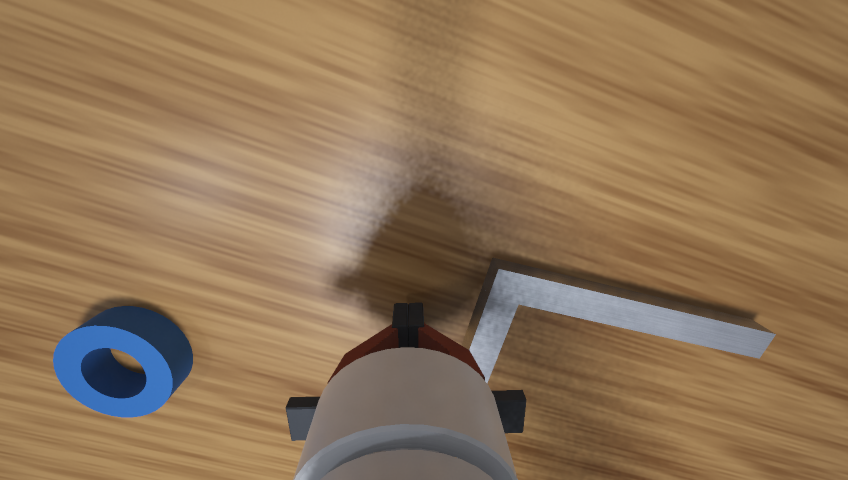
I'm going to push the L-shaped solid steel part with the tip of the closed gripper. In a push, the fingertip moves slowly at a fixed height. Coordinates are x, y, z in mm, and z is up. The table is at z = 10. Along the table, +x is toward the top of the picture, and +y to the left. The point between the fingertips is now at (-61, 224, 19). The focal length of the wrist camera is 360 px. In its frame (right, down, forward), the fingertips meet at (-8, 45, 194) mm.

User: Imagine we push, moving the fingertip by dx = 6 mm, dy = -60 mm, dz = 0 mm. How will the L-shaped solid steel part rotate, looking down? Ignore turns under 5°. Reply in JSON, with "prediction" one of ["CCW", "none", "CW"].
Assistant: {"prediction": "none"}
